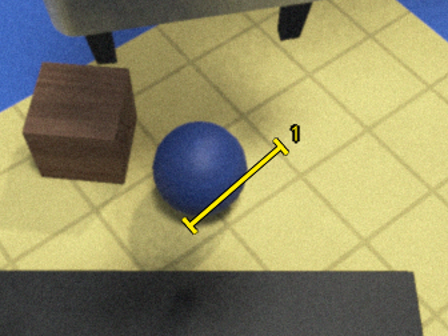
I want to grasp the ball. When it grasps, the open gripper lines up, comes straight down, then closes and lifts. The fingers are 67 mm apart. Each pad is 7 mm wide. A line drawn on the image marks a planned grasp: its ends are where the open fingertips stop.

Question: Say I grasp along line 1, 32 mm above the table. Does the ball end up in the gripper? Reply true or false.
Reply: false
